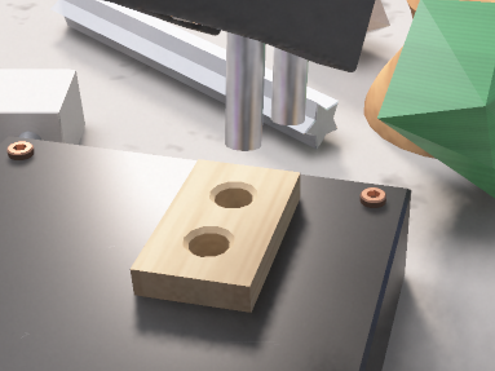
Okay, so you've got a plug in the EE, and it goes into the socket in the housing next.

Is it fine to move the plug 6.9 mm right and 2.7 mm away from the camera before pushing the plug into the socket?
No. That move goes the wrong way. Tilt the plug's rear end 4° left and 10° toward the camera, pivoting on its leading end. Twist it 15° counterclockwise, as seen from its rear end. Move the plug 6.9 mm left and 2.7 mm away from the camera. Then guide it straight in.
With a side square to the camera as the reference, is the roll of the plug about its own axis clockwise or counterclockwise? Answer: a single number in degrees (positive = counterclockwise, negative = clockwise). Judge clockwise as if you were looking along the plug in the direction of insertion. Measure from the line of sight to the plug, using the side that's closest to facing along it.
-29
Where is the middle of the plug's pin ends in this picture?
[266, 131]
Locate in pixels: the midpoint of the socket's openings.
[221, 217]
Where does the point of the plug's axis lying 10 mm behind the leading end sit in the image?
[269, 58]
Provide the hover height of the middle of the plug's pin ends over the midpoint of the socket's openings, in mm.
15.7 mm
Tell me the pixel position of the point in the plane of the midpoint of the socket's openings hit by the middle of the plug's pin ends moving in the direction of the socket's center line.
[269, 225]
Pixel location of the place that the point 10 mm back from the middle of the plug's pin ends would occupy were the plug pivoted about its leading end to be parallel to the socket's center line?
[264, 63]
